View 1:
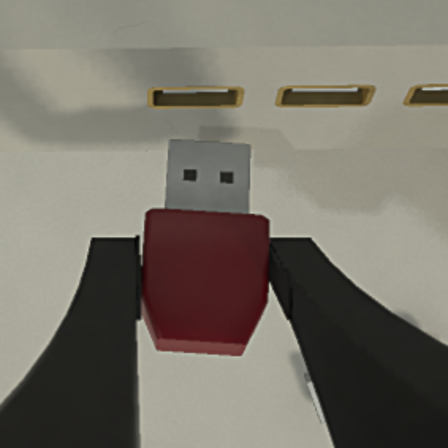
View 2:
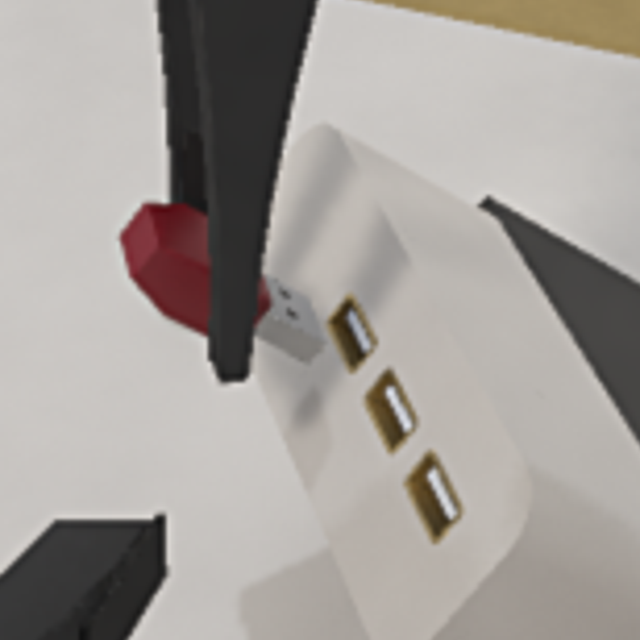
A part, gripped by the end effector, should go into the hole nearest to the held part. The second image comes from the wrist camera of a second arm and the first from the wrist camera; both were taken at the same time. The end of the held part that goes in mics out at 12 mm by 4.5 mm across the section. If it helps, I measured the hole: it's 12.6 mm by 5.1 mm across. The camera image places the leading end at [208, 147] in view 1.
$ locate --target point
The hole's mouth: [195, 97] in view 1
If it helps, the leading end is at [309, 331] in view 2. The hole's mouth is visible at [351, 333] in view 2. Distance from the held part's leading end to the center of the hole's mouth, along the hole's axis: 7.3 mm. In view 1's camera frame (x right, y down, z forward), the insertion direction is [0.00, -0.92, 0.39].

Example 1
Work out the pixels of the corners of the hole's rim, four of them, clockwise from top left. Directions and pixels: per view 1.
[153, 89], [239, 89], [236, 105], [153, 106]
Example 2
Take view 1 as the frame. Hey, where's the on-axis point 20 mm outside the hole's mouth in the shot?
[198, 223]
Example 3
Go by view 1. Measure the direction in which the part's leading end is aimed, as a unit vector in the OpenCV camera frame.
[0.07, -0.92, 0.39]
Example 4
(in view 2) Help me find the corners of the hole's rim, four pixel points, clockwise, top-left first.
[349, 296], [374, 345], [353, 370], [329, 322]
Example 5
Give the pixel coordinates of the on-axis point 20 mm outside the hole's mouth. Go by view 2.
[245, 281]
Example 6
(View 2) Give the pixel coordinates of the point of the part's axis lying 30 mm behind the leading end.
[139, 240]
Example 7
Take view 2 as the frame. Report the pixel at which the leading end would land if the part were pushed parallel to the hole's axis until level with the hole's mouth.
[347, 350]
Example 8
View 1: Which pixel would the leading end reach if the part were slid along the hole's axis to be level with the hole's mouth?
[207, 103]
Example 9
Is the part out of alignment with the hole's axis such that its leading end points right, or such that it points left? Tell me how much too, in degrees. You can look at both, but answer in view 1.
right, 4°
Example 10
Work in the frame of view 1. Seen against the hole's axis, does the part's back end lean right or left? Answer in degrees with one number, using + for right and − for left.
-4
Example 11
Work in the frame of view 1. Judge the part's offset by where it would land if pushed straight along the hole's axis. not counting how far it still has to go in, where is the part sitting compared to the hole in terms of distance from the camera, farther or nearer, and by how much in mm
farther, 2.0 mm
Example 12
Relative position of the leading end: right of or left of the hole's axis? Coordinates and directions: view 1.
right
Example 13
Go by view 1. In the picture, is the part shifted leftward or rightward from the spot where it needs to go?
It's shifted rightward.
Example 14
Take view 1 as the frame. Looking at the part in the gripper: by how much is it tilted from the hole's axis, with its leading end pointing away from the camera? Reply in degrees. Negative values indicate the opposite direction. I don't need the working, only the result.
1
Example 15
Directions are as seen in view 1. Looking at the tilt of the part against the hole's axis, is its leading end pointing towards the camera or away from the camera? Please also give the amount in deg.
away, 1°
